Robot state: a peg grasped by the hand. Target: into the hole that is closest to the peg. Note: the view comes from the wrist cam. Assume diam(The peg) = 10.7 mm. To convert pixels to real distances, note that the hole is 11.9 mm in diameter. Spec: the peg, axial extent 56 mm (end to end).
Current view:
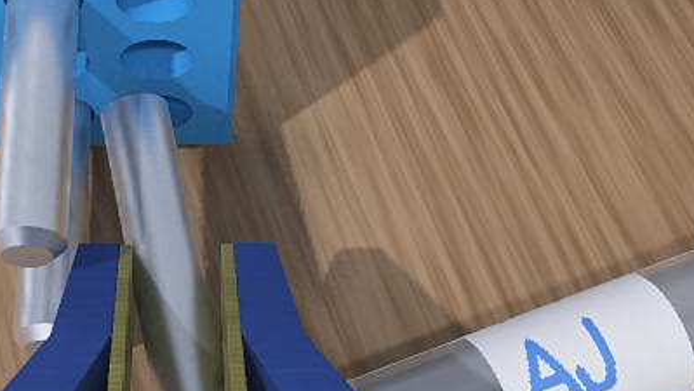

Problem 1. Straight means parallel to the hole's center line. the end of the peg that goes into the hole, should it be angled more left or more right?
right

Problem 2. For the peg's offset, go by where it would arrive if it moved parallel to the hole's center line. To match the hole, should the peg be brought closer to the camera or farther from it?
Closer

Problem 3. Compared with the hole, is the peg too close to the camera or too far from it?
Too far

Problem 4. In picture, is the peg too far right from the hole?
No

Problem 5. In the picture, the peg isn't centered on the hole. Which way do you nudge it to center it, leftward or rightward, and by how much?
Rightward, 3.8 mm

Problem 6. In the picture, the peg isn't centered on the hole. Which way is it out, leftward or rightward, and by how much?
Leftward, 3.8 mm
